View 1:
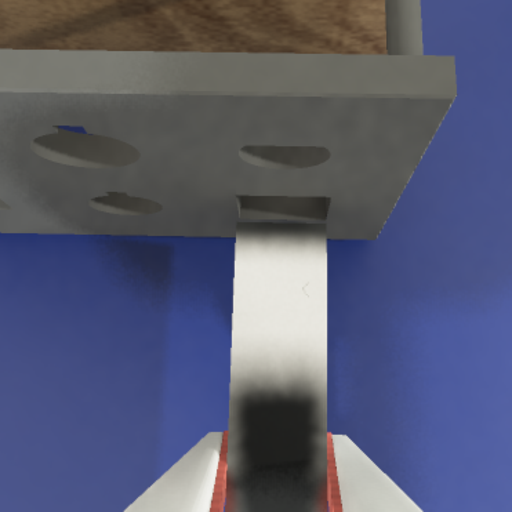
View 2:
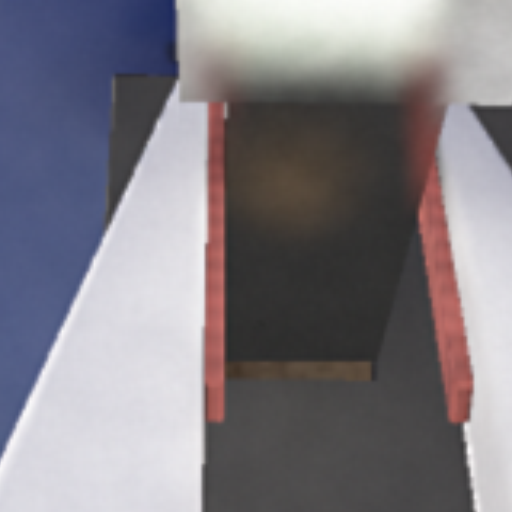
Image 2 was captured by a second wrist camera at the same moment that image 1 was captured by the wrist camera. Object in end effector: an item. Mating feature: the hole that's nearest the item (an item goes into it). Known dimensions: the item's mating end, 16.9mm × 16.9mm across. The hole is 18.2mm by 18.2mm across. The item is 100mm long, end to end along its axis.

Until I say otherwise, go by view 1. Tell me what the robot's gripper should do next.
It's lined up and straight, so slide it straight in.
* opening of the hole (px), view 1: [283, 208]
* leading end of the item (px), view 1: [281, 232]
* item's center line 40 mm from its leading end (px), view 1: [277, 451]
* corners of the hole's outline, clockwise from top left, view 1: [235, 195], [331, 197], [325, 220], [240, 218]
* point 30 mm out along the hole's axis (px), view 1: [280, 364]
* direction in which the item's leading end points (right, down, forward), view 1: [0.02, -0.94, 0.35]
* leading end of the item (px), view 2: [297, 281]
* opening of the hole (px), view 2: [292, 295]
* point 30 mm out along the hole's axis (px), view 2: [305, 191]
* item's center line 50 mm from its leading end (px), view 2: [323, 79]
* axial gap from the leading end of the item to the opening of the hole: 5.0 mm
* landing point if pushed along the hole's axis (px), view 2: [295, 296]
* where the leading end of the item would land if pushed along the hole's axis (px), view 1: [281, 208]
